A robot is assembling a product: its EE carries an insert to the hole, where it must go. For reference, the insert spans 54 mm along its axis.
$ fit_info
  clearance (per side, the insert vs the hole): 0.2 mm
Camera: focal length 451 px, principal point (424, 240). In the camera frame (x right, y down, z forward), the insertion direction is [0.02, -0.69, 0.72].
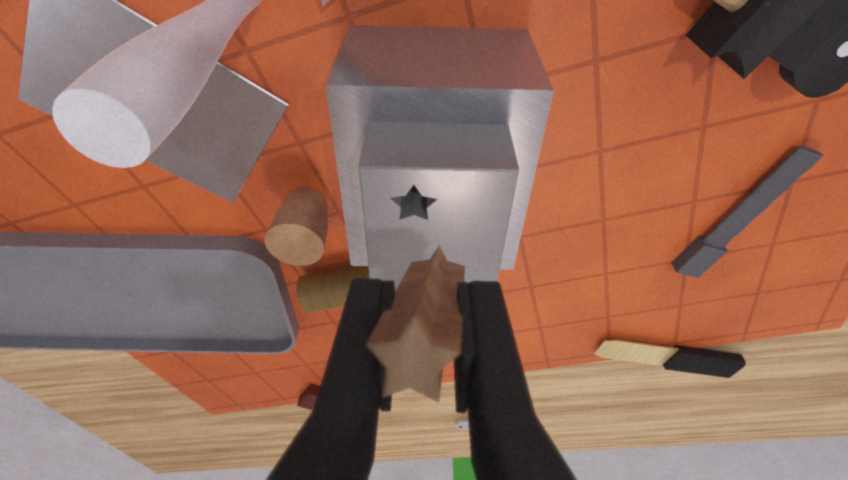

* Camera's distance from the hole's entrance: 13.9 cm
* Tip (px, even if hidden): (437, 271)
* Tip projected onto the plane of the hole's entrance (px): (437, 205)
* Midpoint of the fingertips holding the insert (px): (425, 311)
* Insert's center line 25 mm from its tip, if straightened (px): (438, 354)
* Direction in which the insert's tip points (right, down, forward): [0.10, -0.19, 0.98]
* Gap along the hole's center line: 28 mm
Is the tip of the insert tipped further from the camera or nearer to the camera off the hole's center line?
Further
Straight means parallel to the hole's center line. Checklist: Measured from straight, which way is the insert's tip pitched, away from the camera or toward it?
The tip is pitched 33° away from the camera.
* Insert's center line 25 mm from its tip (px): (429, 302)
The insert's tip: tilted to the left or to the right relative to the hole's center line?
Right
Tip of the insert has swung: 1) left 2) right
2
